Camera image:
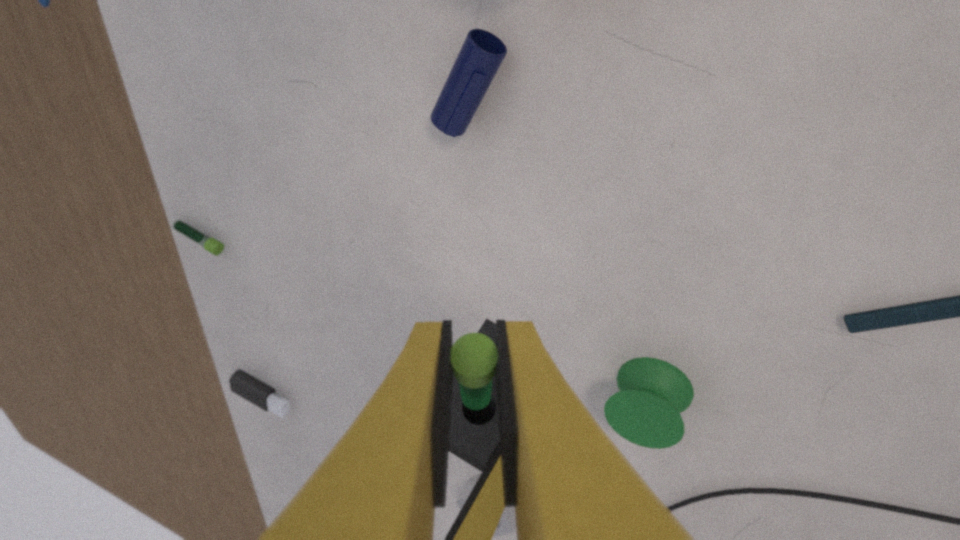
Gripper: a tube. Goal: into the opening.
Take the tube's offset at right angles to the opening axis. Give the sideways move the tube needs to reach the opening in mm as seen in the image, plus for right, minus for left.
+0.8 mm
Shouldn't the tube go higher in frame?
No
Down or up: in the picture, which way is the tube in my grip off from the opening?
up
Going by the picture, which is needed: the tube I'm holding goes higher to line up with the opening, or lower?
lower
